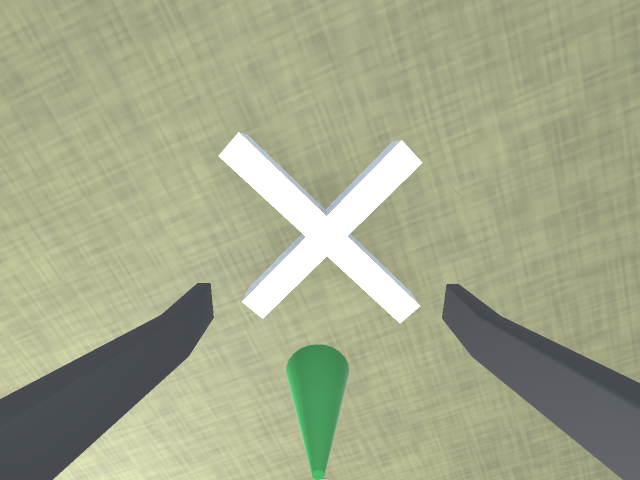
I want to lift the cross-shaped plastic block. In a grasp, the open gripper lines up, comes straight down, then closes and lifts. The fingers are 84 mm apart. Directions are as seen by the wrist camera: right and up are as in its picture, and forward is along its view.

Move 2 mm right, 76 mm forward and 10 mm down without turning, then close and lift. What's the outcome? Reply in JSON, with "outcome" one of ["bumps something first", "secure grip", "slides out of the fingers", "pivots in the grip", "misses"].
{"outcome": "bumps something first"}

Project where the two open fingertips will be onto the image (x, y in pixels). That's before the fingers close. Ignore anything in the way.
[259, 292] and [395, 292]

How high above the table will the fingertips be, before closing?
12 mm

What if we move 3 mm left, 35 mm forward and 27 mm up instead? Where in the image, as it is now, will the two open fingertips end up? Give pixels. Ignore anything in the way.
[232, 229] and [407, 230]

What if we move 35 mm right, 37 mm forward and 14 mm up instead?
[313, 256] and [485, 257]
